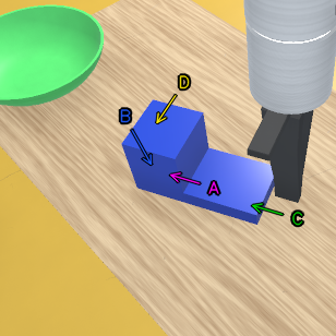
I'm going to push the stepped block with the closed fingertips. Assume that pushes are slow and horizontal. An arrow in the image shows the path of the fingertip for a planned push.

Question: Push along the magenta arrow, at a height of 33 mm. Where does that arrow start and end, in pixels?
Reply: From [199, 183] to [171, 175]

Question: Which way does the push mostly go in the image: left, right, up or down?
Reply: left

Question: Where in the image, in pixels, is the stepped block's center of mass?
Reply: [185, 160]

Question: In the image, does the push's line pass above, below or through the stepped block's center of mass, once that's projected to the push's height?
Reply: Below it

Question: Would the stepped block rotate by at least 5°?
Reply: Yes
